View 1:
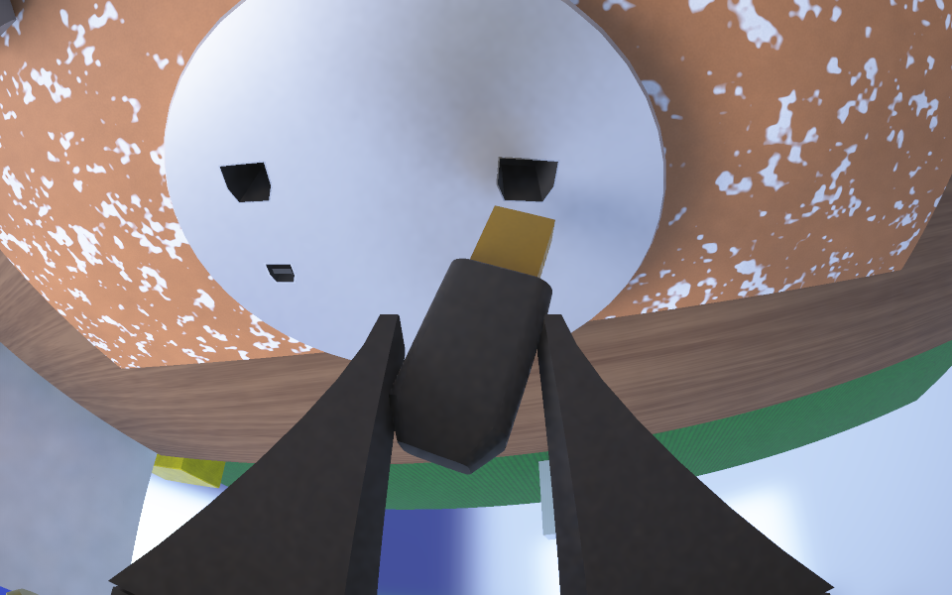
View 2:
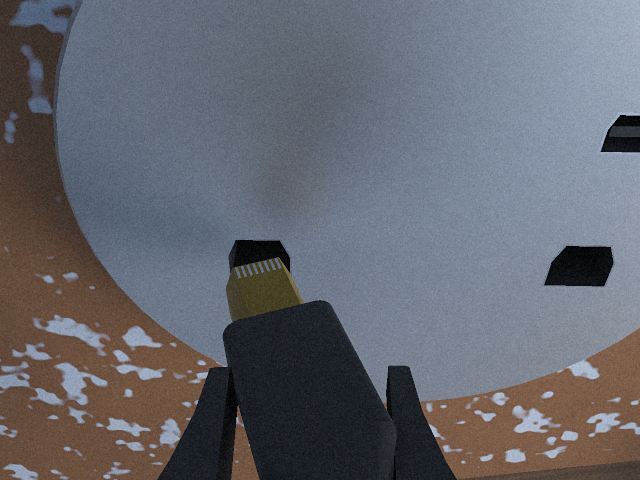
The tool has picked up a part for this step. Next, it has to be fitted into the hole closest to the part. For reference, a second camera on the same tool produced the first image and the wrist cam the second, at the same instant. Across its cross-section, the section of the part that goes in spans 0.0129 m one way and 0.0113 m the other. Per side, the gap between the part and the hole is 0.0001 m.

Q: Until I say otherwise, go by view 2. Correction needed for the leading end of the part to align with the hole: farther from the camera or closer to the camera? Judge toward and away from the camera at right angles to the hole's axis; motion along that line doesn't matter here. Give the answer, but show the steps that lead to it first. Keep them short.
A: View 2: tip at (258, 284), hole at (259, 260)
View 1: tip at (523, 230), hole at (526, 180)
Let g be the gap along the axis, d the offset away from view 2's camera, and s the offset to the right in view 2
s ≈ 0.5 mm
In view 2 it looks 4.7 mm out along the axis: 0.68 g + 0.73 d = 4.7
In view 1 it looks 10.4 mm out along the axis: 0.56 g - 0.76 d - 0.32 s = 10.4
Solving: g = 12.2 mm, d = -4.9 mm
Answer: farther

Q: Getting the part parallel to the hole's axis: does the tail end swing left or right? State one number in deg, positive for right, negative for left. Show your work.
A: Tip at (258, 284)
30 mm back along its center line: (302, 394)
If it were straight, that would be at (241, 416)
The difference has a component of 56.8 px right
At about 6.25 px/mm, that's 56.8 / 6.25 = 9.1 mm
Its tail end leans asin(9.1 / 30) = 18° that way, so its tip points left
Answer: -18

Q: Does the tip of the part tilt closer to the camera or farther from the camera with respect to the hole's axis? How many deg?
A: farther, 10°

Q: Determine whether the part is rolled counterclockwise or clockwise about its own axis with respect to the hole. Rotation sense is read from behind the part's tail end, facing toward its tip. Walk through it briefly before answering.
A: Across its tip, its midline runs from (226, 292) to (290, 277)
Matched to the hole, that would run from (225, 291) to (290, 278)
So it's rolled about 2° counterclockwise
Answer: counterclockwise

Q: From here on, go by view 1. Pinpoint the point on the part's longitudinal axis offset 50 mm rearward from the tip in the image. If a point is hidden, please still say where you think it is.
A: (436, 455)

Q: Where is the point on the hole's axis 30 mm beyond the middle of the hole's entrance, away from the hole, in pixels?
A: (541, 275)

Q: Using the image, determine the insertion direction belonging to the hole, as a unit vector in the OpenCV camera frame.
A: [0.00, -0.76, 0.65]

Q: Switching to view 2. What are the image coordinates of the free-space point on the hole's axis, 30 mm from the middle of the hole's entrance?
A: (244, 373)

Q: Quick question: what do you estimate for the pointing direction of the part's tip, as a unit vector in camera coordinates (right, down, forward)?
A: [-0.31, -0.53, 0.79]

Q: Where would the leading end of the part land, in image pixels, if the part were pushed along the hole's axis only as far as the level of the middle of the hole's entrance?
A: (263, 243)

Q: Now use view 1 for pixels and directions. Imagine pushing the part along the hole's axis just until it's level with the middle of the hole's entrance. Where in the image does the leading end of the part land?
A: (519, 197)

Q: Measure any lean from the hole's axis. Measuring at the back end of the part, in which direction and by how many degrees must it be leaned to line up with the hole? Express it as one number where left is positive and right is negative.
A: -20°
